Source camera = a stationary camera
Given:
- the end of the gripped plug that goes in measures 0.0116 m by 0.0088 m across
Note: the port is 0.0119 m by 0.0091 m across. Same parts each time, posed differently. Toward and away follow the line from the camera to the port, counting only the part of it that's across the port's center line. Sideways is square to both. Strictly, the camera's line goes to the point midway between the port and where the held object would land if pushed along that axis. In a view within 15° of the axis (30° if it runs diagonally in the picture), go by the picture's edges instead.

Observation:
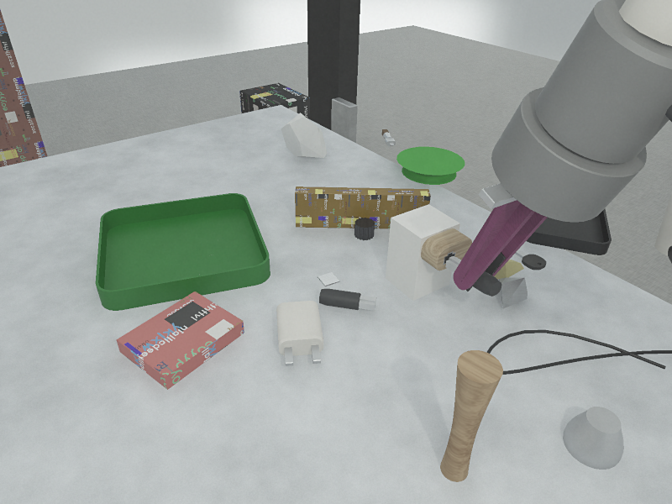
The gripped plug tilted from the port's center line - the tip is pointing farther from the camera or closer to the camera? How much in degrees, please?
Farther, 6°

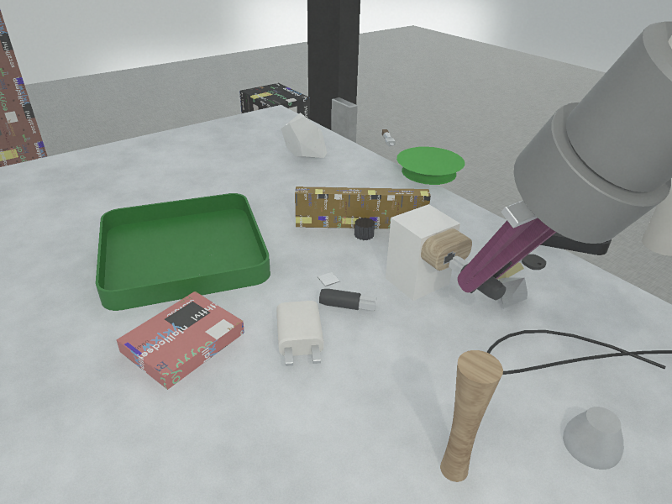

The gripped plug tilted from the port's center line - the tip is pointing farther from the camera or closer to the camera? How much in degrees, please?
0°

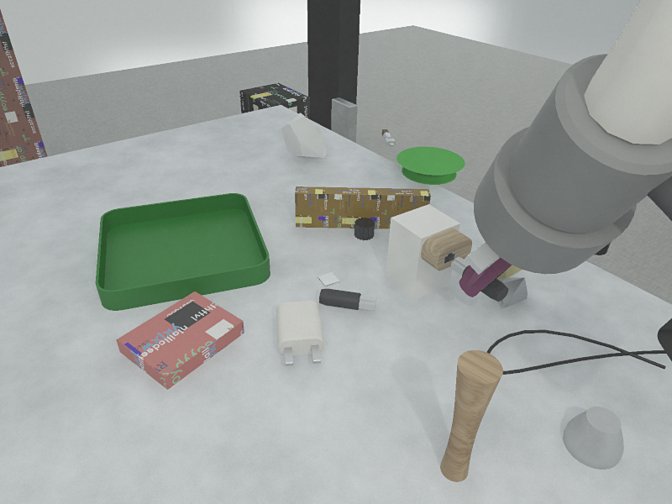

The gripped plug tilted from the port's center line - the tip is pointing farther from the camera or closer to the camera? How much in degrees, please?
0°

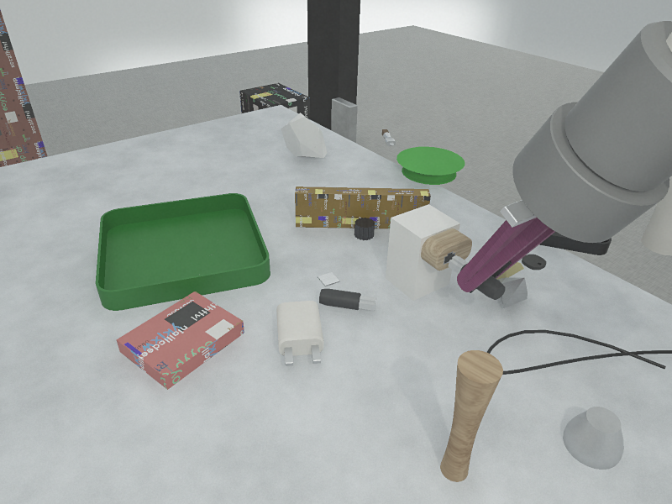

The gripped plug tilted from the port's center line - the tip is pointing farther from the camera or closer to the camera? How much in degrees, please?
0°

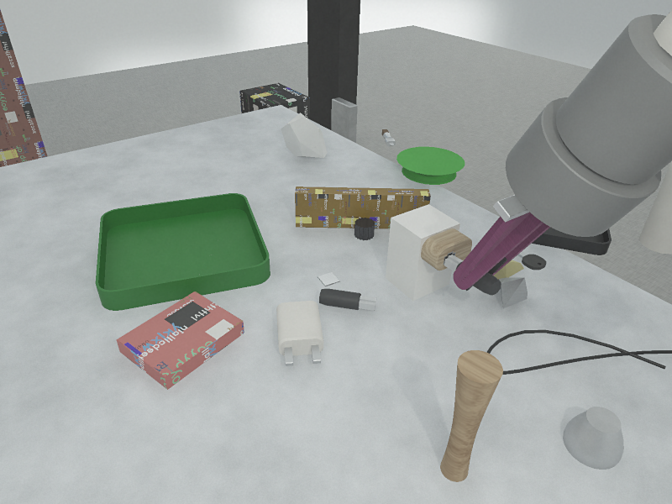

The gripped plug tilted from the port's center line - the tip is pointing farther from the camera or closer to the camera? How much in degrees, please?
Farther, 3°

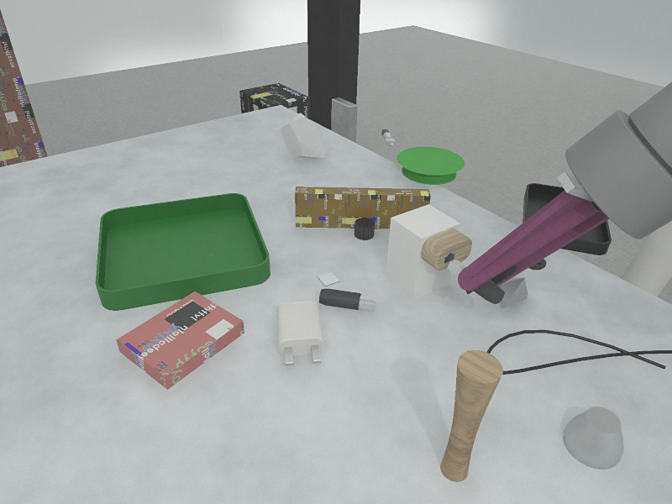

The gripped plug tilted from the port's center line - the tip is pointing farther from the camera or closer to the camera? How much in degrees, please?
0°

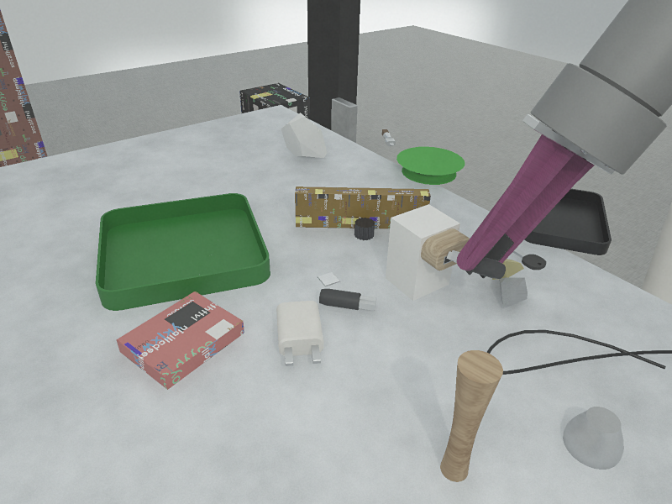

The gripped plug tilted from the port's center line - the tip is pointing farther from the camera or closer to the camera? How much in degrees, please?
Farther, 11°

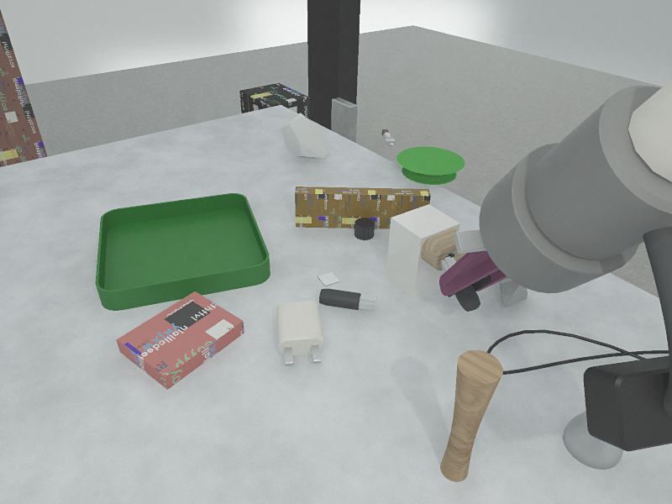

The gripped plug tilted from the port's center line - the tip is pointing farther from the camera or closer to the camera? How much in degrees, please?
Farther, 8°
